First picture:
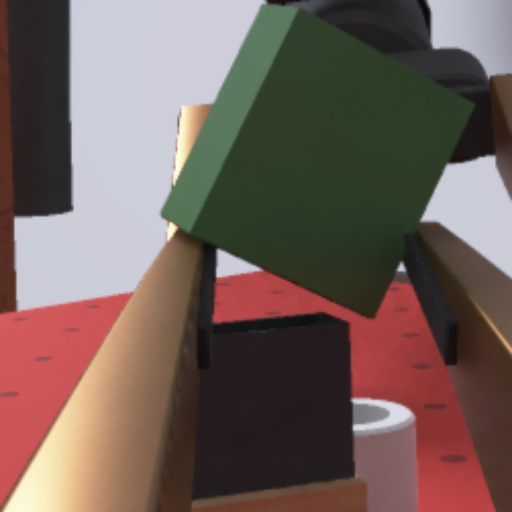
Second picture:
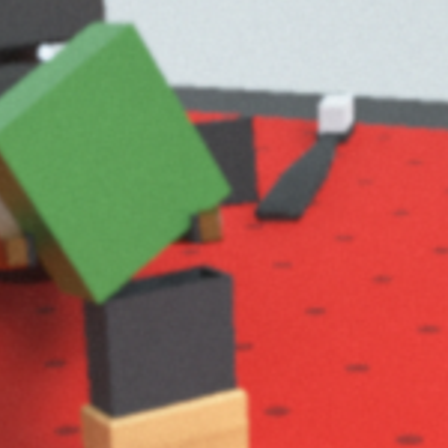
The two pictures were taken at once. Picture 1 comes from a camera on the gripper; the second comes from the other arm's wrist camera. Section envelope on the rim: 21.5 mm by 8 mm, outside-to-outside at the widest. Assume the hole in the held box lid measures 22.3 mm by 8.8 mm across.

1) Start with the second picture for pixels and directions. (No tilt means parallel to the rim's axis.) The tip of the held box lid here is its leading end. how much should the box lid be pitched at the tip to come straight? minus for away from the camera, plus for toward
+10°
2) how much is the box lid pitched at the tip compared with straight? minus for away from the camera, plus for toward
-10°
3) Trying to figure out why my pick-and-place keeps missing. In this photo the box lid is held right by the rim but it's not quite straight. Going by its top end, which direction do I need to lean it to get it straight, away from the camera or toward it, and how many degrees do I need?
Away from the camera, 10°
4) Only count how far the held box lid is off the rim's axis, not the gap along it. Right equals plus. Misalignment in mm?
-1.4 mm
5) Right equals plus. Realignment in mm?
1.4 mm
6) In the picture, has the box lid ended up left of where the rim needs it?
Yes
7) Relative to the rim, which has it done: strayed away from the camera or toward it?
toward
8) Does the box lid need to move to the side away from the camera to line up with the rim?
Yes
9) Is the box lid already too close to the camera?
Yes
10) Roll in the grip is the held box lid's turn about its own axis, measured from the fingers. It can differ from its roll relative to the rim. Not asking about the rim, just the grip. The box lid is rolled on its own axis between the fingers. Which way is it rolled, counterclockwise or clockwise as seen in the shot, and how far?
Counterclockwise, 22°
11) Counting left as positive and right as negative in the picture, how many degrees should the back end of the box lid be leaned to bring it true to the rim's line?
-27°
